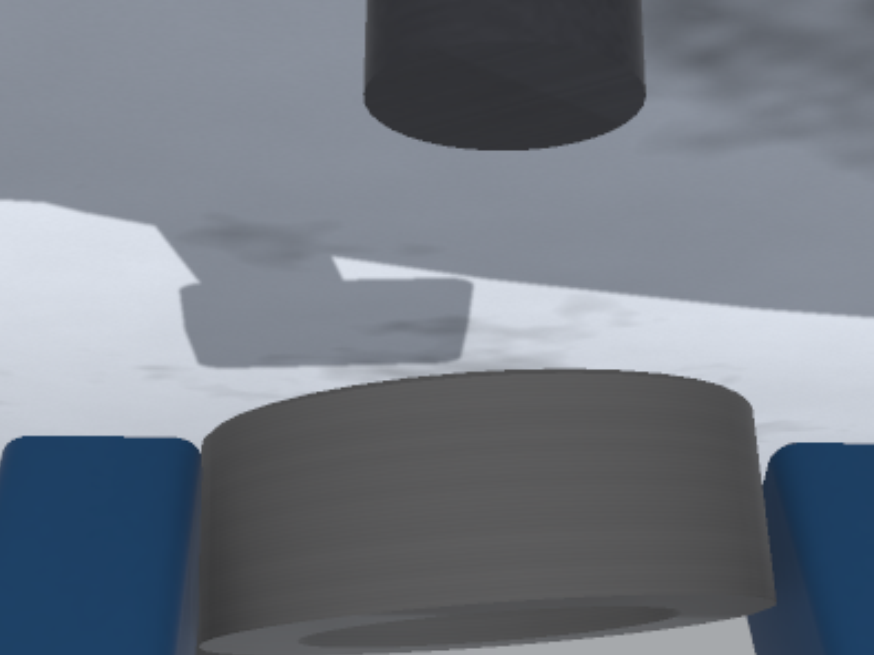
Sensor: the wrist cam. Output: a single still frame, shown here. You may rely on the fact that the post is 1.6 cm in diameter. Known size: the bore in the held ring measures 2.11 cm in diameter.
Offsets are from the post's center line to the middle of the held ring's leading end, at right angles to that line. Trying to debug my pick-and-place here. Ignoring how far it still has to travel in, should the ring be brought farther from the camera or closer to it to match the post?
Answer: Closer
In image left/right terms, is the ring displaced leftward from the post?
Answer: Yes
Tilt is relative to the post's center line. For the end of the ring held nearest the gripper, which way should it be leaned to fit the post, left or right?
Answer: left
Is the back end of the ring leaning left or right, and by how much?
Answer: Right, 3°
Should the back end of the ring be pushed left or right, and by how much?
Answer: Left, 3°
